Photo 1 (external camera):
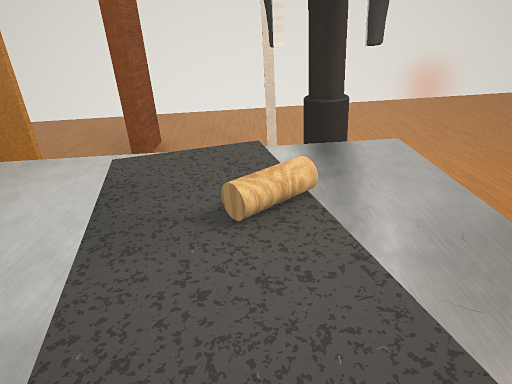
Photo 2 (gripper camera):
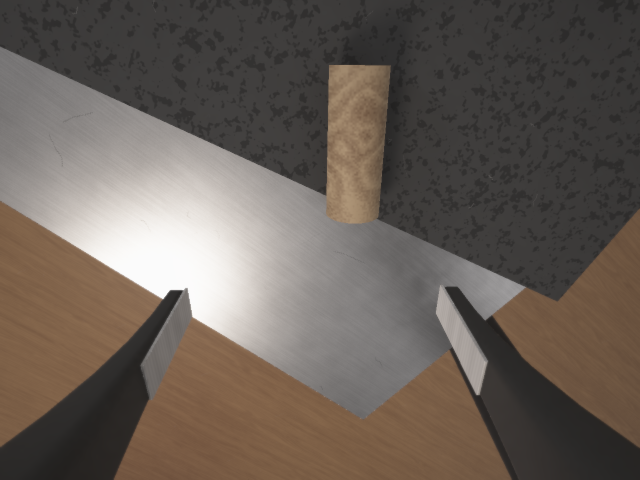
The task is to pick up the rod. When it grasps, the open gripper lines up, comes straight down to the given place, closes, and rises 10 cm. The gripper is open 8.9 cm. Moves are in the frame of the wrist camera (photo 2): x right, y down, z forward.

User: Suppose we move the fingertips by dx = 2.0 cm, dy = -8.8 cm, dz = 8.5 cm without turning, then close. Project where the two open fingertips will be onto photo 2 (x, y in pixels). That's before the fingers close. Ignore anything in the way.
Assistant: (275, 127) and (427, 126)

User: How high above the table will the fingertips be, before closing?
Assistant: 1.8 cm

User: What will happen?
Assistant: It's held firmly, and lifts cleanly.
